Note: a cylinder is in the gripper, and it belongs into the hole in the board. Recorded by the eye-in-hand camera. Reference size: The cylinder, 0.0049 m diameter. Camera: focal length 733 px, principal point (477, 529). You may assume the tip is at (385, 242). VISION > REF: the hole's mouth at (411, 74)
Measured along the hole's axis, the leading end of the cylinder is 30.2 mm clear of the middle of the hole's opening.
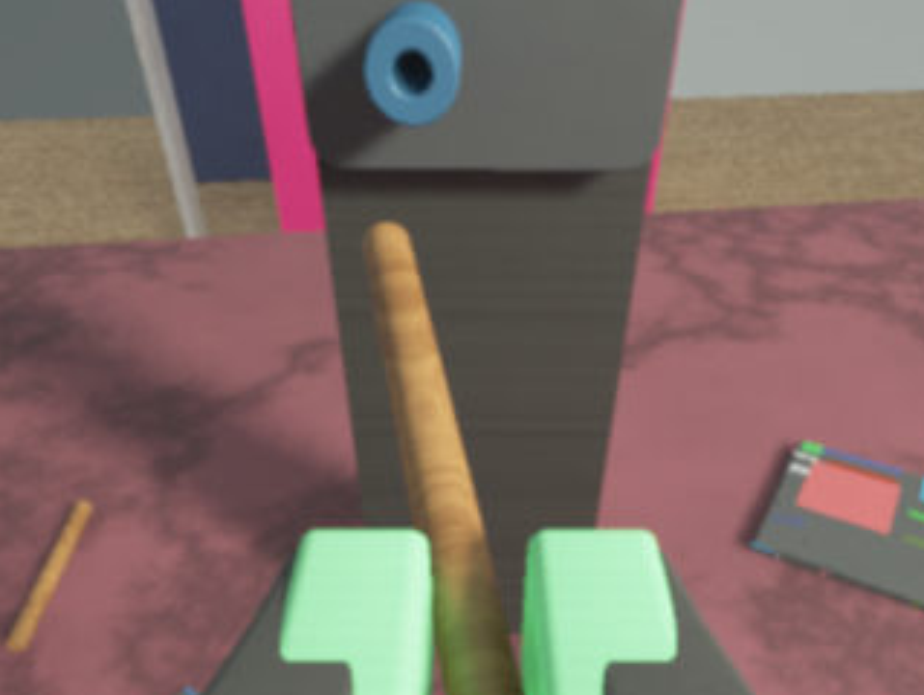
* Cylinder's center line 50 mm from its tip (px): (475, 651)
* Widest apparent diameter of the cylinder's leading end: 37 px
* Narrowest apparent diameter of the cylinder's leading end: 34 px
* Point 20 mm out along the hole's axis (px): (398, 114)
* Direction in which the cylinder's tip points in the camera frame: [-0.19, -0.77, 0.60]
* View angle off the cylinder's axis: 31°
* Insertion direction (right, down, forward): [0.00, -0.67, 0.74]
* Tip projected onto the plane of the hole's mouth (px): (406, 158)
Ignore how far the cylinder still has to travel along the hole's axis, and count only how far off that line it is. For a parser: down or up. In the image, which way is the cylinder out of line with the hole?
down
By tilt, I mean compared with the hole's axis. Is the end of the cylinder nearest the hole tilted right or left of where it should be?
left
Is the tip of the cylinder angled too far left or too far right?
Too far left
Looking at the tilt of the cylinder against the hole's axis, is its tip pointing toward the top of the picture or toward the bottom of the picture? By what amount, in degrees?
Up, 10°
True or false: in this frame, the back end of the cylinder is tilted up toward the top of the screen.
False
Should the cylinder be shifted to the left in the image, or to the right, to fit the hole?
It should be shifted to the right.
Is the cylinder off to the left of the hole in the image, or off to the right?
It's off to the left.
